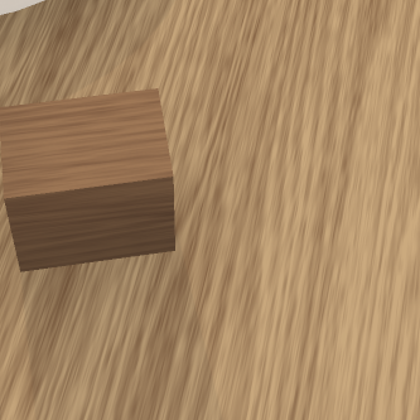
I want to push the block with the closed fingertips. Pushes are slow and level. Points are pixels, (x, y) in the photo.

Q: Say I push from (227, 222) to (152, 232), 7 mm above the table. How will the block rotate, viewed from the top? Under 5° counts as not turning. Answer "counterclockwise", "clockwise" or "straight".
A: clockwise
